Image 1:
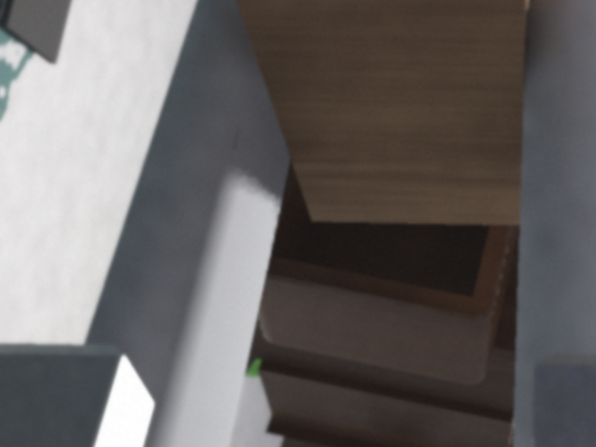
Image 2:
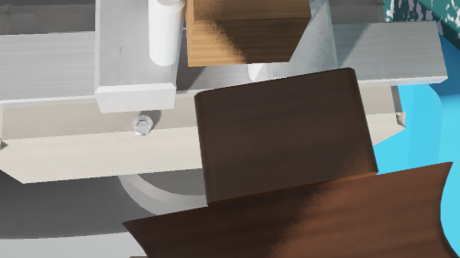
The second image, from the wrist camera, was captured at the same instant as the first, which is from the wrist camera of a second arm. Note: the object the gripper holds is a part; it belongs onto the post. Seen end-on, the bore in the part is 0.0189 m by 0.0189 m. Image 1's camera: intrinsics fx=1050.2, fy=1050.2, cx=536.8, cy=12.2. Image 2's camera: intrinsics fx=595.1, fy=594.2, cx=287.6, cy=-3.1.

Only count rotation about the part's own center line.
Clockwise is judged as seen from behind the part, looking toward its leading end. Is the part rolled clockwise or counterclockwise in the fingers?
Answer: Clockwise
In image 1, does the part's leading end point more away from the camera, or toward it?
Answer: Toward
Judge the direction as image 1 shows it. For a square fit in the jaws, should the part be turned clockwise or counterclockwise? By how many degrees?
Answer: Clockwise, 2°
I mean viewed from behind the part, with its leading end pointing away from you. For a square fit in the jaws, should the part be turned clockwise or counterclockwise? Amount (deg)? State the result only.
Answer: Counterclockwise, 2°
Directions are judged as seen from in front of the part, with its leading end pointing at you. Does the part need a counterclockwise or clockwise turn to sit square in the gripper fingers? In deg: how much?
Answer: Clockwise, 2°
